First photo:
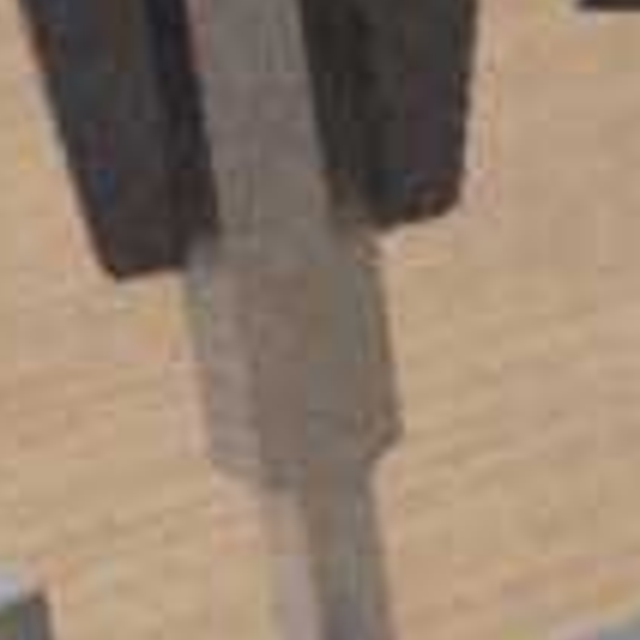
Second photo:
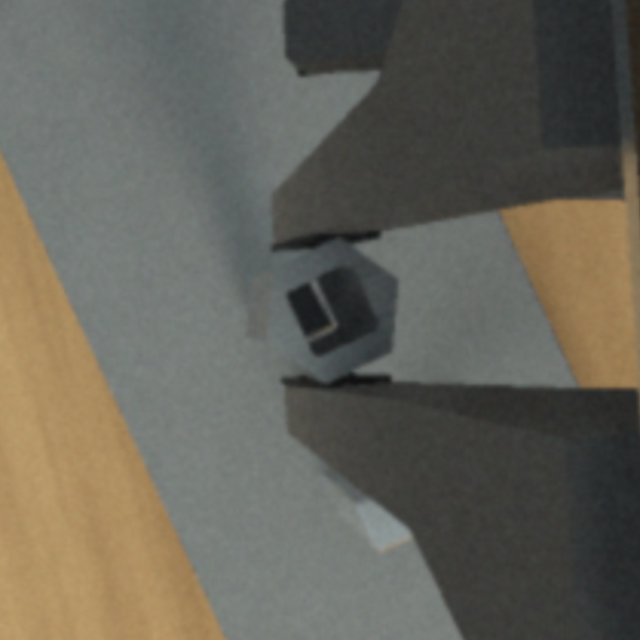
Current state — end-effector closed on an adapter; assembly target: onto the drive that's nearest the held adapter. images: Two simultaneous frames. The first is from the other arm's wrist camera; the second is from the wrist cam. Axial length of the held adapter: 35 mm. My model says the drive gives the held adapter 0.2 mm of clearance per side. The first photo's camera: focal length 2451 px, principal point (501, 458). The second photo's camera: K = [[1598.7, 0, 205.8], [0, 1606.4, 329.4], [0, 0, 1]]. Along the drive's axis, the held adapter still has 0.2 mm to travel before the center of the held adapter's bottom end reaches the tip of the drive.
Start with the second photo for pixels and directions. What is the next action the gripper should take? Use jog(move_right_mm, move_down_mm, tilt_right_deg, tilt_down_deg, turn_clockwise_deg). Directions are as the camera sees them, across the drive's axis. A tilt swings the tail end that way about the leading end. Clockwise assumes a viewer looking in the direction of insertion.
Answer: jog(0.0, 0.0, 0, 0, 0)
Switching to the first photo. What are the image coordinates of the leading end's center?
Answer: (308, 456)
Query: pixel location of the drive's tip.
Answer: (309, 458)
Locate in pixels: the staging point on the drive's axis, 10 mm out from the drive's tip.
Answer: (288, 321)
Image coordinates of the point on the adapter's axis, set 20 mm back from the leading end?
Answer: (266, 176)
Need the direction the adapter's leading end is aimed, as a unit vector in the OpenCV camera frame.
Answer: [0.11, 0.92, 0.38]
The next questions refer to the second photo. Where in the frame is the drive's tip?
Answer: (298, 313)
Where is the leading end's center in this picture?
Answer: (298, 313)
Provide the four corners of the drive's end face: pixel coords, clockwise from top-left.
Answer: (266, 301), (310, 281), (330, 325), (286, 346)
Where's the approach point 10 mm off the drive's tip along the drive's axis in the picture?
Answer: (307, 313)
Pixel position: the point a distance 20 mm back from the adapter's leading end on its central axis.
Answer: (316, 311)
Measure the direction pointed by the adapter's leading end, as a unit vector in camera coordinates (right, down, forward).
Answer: [-0.03, 0.00, 1.00]
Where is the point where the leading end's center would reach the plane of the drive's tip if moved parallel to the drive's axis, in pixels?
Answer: (298, 313)
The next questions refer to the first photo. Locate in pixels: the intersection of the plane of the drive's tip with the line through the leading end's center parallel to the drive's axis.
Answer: (309, 458)
